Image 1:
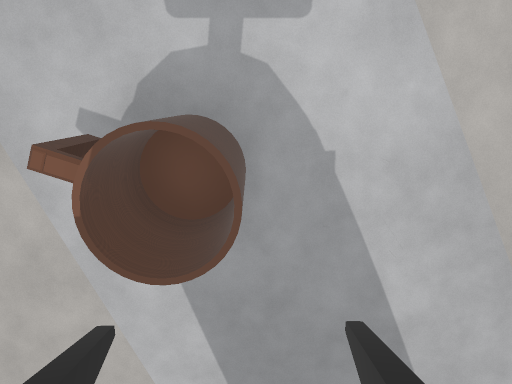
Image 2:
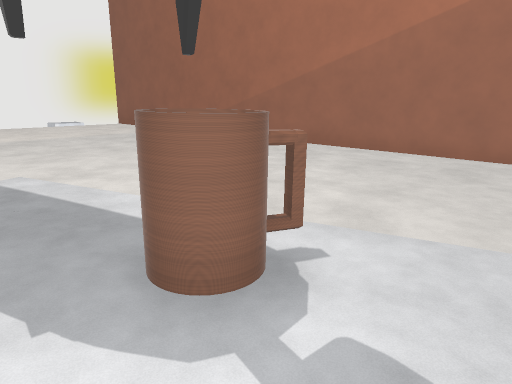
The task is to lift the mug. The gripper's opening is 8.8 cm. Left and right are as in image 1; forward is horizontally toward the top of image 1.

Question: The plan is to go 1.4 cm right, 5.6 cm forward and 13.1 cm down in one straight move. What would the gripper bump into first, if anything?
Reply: The mug
